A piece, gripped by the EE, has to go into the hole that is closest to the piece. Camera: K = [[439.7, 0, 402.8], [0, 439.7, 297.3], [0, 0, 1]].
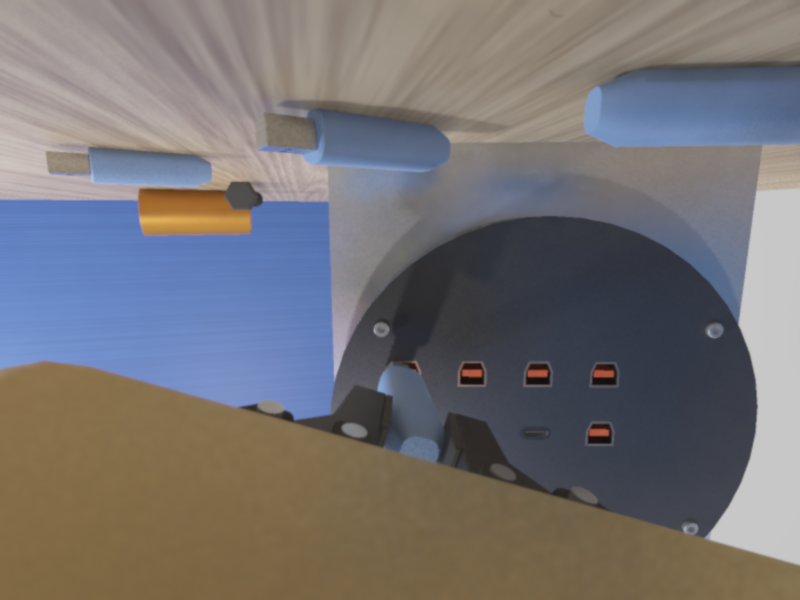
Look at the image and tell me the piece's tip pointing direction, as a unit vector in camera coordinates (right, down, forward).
[-0.10, -0.16, 0.98]
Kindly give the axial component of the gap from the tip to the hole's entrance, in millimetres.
3.4 mm
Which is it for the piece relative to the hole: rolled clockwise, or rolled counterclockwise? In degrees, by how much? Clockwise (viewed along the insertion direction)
Clockwise, 16°
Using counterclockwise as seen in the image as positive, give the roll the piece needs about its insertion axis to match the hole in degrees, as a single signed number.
16
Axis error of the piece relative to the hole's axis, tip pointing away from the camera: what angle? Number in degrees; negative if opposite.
1
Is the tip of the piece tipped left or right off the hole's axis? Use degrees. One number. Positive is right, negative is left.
-7
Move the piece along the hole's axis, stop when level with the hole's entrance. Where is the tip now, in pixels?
(397, 369)
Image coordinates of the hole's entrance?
(406, 373)
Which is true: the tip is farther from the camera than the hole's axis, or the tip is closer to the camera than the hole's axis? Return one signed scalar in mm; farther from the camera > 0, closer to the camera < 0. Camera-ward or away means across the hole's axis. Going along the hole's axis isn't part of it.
-1.2
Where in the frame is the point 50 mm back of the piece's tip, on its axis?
(417, 448)
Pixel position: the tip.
(397, 373)
